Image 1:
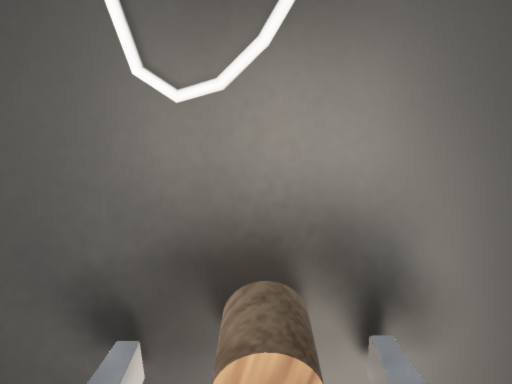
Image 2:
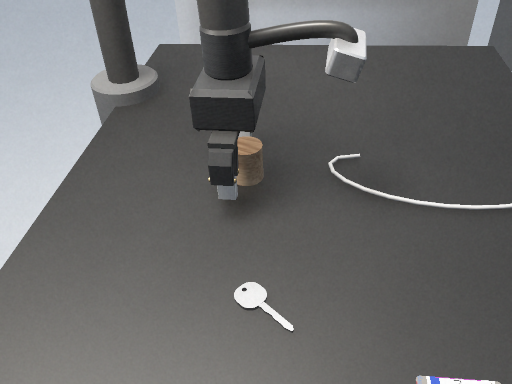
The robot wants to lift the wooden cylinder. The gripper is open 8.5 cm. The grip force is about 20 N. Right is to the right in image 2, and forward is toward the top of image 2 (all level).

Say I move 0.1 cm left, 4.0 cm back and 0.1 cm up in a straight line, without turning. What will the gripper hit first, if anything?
The wooden cylinder
